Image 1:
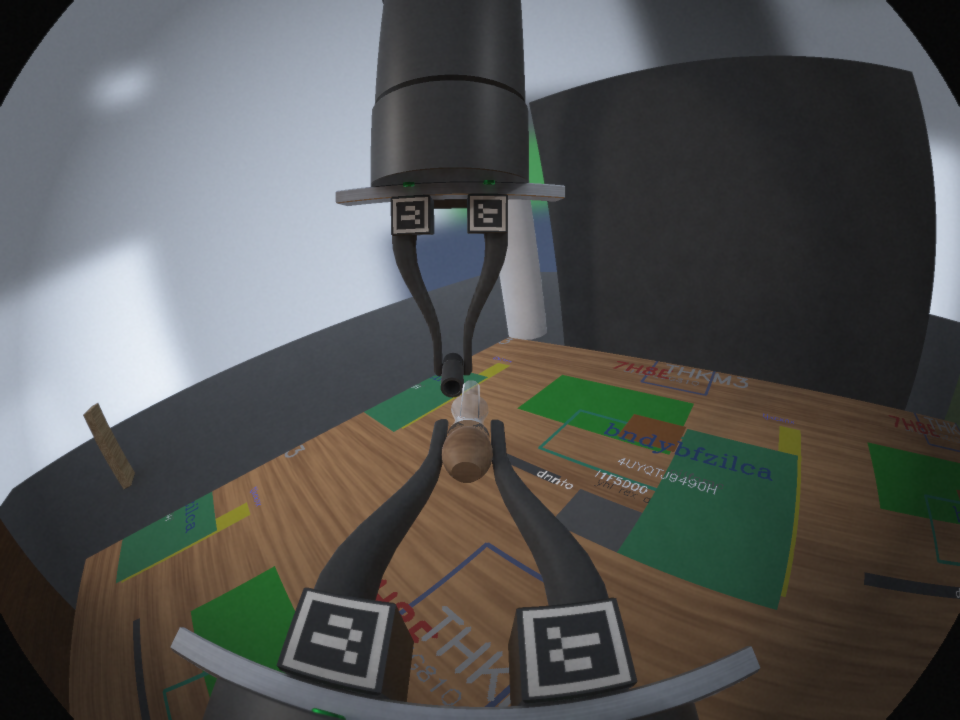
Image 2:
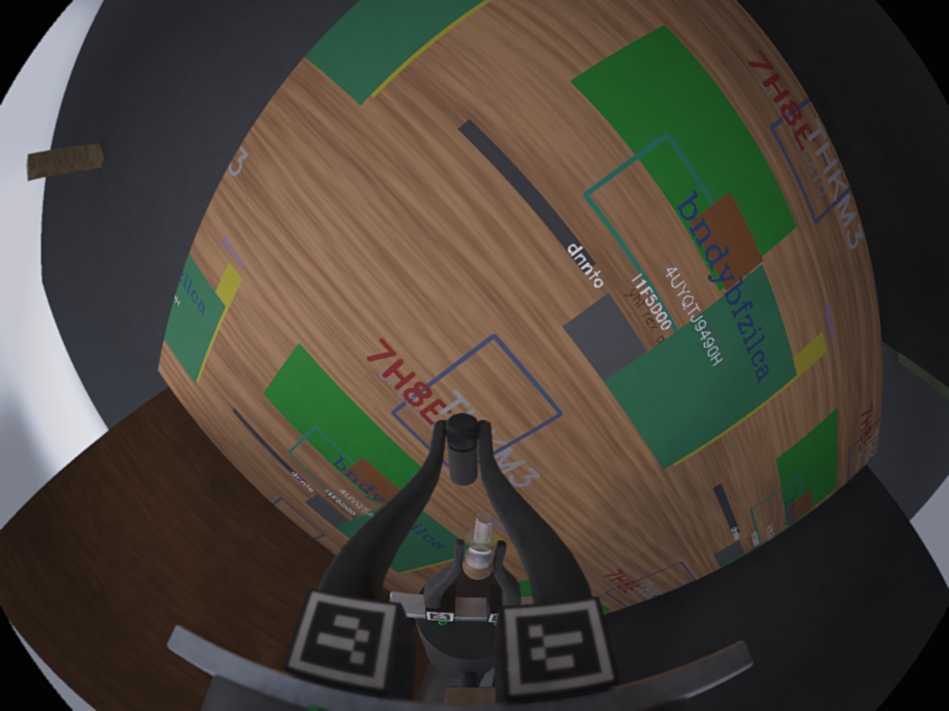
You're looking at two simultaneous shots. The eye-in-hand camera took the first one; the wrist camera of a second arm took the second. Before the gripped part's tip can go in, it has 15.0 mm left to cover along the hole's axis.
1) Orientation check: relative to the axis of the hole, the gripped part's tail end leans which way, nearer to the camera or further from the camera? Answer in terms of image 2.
Nearer
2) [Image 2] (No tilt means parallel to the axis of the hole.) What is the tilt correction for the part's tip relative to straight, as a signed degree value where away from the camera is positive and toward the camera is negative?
-2°
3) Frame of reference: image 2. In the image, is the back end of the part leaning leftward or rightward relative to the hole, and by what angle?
Leftward, 3°
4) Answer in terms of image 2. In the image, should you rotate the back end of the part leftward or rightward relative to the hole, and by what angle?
Rightward, 3°
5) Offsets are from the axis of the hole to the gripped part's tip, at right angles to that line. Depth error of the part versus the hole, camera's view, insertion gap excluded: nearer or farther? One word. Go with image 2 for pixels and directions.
nearer
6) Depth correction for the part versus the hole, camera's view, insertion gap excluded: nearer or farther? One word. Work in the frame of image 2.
farther
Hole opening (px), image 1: (452,387)
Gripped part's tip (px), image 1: (471,387)
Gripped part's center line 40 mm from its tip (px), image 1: (467,454)
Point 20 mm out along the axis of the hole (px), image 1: (451,414)
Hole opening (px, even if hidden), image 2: (463,474)
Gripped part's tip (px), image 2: (485,517)
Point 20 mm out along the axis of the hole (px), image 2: (464,505)
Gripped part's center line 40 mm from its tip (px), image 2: (478,564)
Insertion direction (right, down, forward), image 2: [0.00, -0.87, -0.49]
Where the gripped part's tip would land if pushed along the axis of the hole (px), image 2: (486,494)
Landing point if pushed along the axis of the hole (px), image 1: (470,369)
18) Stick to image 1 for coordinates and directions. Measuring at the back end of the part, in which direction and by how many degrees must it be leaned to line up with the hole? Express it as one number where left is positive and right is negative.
-3°
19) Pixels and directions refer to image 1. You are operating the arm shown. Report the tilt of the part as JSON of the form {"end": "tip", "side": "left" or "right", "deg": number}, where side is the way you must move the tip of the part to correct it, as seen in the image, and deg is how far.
{"end": "tip", "side": "left", "deg": 3}
